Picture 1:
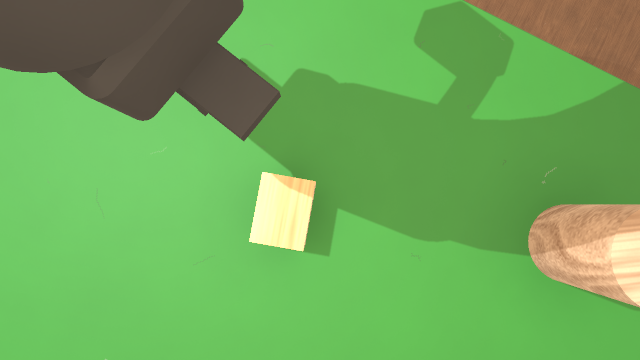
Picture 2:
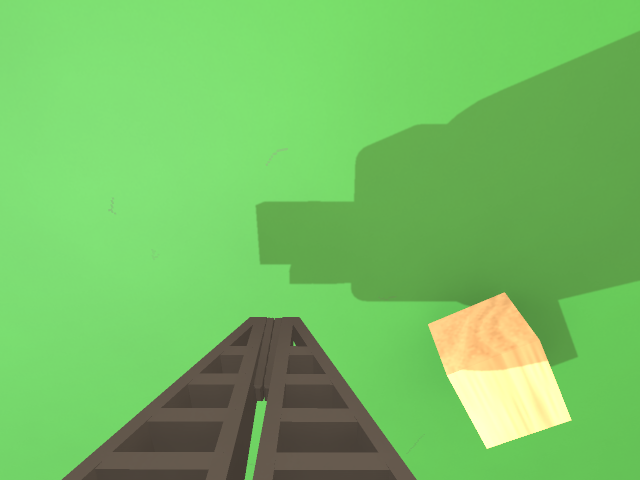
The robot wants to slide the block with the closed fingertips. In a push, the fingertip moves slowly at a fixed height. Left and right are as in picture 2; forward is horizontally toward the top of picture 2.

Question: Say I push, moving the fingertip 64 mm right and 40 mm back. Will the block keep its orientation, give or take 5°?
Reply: No.

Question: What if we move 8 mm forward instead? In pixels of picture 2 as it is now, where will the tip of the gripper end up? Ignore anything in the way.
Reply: [273, 299]
